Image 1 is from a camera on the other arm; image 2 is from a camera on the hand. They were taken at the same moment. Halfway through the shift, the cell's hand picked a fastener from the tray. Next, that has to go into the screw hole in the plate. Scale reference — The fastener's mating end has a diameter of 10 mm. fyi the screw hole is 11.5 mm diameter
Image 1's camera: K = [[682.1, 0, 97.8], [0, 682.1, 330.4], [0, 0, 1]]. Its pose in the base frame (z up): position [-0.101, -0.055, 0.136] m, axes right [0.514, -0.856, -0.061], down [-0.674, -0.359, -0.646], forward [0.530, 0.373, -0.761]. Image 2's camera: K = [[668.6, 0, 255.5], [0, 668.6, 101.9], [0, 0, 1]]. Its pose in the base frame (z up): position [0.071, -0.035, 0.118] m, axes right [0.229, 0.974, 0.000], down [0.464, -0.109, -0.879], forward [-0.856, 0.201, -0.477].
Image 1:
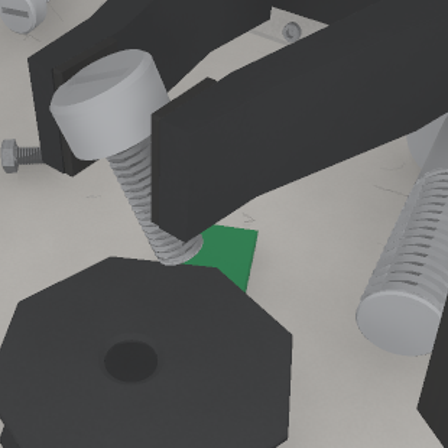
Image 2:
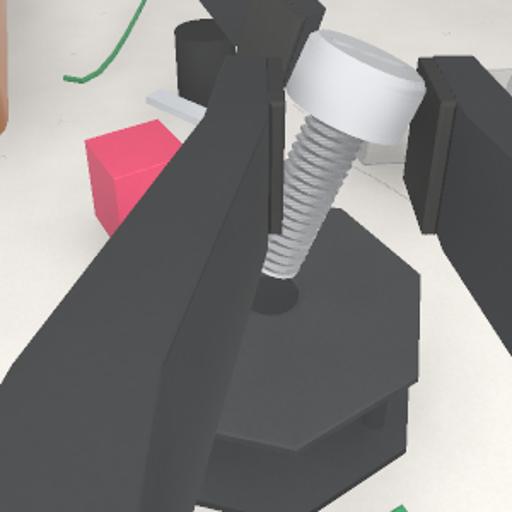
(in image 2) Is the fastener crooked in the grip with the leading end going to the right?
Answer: no
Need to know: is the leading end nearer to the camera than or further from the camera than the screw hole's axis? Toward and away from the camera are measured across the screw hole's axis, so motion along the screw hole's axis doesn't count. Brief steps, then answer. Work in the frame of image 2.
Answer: Image 2: leading end at [270, 260], screw hole at [270, 290]
Image 1: leading end at [180, 250], screw hole at [130, 358]
Let g be the gap along the axis, d the offset away from image 2's camera, and s the offset to the right in image 2
s ≈ -0.1 mm
In image 2 it looks 4.7 mm out along the axis: 0.72 g + 0.7 d = 4.7
In image 1 it looks 21.0 mm out along the axis: 0.62 g - 0.55 d + 0.57 s = 21.0
Solving: g = 20.9 mm, d = -14.8 mm
Answer: nearer
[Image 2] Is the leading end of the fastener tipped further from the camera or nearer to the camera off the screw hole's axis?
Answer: nearer
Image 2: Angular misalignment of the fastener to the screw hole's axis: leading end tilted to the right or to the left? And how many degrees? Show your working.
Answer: Leading end at [270, 260]
30 mm back along its center line: [348, 101]
If it were straight, that would be at [272, 99]
The difference has a component of 78.3 px to the right
At about 6.83 px/mm, that's 78.3 / 6.83 = 11.5 mm
Its top leans asin(11.5 / 30) = 23° that way, so its leading end points to the left
Answer: 23° left
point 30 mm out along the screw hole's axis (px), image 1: [126, 255]
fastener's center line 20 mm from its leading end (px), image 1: [140, 166]
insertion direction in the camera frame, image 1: [0.06, 0.65, 0.76]
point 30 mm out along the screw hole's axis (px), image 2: [272, 164]
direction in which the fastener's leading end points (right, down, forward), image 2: [-0.39, 0.87, 0.30]
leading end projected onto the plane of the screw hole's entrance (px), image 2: [269, 350]
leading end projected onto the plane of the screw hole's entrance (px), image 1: [177, 319]
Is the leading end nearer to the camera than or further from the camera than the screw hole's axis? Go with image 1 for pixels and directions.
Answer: further
